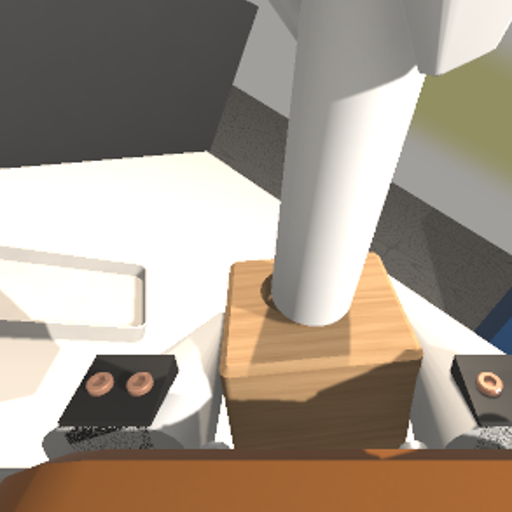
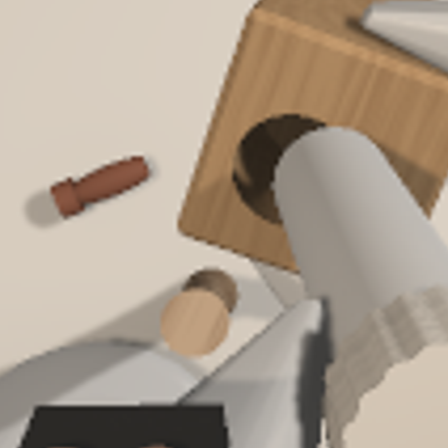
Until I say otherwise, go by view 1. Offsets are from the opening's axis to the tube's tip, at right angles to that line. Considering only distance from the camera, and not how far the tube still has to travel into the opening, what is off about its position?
It is too close to the camera
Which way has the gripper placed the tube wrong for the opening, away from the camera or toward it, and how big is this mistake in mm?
Toward the camera, 6.8 mm.
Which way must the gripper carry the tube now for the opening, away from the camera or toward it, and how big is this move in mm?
Away from the camera, 6.8 mm.
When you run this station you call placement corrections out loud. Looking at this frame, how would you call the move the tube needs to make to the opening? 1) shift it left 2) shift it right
1
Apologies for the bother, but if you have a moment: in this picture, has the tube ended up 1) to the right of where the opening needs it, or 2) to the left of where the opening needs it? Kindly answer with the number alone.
1
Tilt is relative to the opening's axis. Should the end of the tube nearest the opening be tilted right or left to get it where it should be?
right
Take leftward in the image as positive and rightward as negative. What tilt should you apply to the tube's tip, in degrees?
-8°
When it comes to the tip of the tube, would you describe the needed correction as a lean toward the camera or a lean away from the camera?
Toward
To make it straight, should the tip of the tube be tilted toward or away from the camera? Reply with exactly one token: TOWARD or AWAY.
TOWARD
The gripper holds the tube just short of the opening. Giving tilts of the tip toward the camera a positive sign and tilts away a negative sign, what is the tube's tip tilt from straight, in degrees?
-12°
